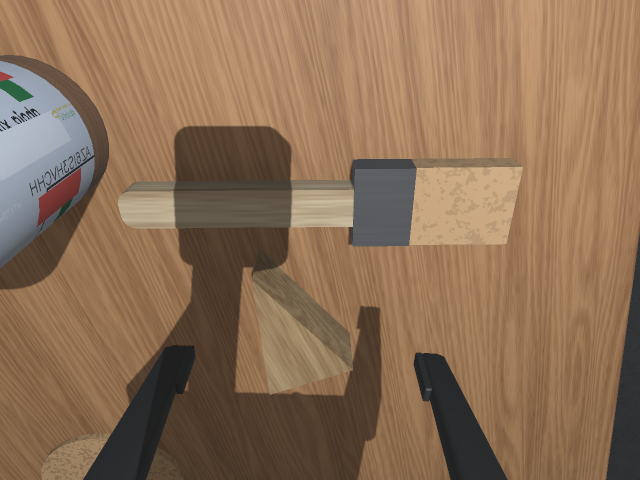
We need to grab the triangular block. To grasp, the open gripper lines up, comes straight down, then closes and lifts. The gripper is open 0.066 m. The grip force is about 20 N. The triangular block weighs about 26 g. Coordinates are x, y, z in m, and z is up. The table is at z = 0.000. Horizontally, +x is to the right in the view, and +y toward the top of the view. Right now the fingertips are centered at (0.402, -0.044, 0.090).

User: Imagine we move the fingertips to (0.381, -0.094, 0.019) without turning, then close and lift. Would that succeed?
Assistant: Yes.

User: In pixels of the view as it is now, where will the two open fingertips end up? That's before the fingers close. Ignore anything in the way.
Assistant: (201, 327) and (334, 331)
